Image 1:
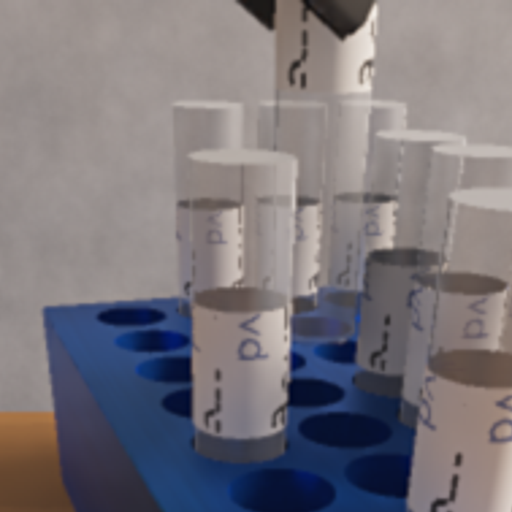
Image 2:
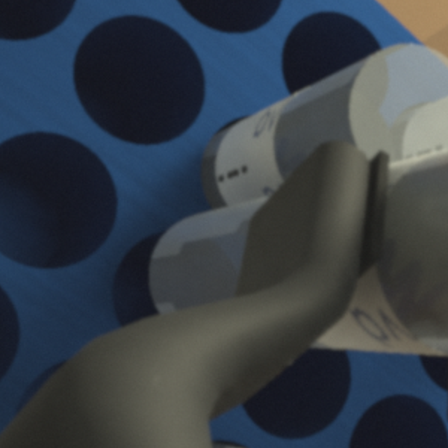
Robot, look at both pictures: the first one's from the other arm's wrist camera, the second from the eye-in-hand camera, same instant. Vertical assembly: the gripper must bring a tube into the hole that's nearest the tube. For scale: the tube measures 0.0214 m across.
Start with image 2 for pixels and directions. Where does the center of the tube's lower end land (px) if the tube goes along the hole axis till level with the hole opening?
(183, 281)
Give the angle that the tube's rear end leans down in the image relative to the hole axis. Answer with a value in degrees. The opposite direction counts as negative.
+1
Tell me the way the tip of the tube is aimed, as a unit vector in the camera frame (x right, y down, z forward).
[-0.54, 0.03, 0.84]
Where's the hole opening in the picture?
(178, 294)
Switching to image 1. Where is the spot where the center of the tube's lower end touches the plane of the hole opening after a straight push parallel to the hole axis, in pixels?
(309, 390)
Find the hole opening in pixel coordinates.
(302, 391)
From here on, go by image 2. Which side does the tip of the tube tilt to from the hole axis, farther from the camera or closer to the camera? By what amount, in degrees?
1° farther
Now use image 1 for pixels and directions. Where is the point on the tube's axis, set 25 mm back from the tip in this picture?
(317, 229)
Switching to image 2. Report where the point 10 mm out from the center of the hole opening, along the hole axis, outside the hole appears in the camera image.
(196, 291)
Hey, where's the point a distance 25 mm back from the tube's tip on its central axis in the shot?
(266, 271)
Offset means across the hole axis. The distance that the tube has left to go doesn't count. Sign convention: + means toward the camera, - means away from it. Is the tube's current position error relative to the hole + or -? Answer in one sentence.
The error is -.
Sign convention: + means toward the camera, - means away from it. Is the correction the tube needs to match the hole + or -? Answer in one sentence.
The correction is +.
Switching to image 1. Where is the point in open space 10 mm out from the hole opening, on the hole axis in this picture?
(304, 354)
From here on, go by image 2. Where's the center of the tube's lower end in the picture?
(211, 277)
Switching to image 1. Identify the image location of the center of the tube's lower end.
(313, 333)
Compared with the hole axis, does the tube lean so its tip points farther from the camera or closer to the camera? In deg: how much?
1° farther
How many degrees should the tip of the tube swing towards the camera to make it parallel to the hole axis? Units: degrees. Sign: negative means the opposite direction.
+1
